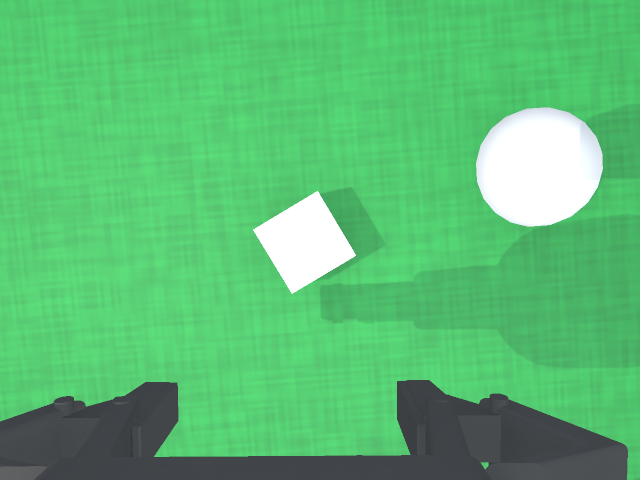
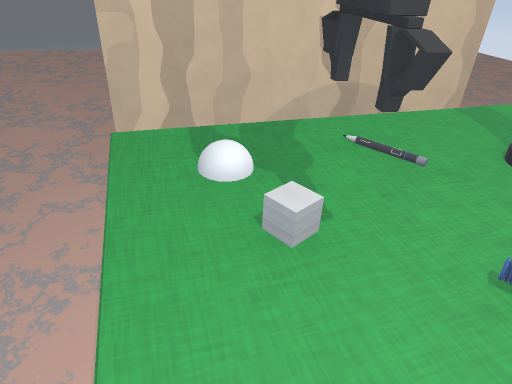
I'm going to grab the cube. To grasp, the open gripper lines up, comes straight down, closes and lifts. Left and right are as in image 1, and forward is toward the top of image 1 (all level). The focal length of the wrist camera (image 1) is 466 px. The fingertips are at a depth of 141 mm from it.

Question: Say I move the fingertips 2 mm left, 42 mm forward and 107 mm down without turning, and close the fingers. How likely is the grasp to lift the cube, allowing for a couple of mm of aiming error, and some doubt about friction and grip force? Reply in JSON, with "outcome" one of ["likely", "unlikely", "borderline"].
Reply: {"outcome": "likely"}

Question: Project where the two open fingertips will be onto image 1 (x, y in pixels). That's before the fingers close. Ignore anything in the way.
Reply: [235, 241] and [360, 240]

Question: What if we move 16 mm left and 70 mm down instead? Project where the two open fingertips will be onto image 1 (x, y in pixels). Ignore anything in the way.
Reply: [189, 338] and [335, 338]

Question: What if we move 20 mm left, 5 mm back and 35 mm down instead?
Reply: [154, 376] and [329, 375]

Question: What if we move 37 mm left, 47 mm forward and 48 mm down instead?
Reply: [121, 237] and [285, 236]

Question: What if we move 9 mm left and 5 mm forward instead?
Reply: [146, 383] and [365, 382]
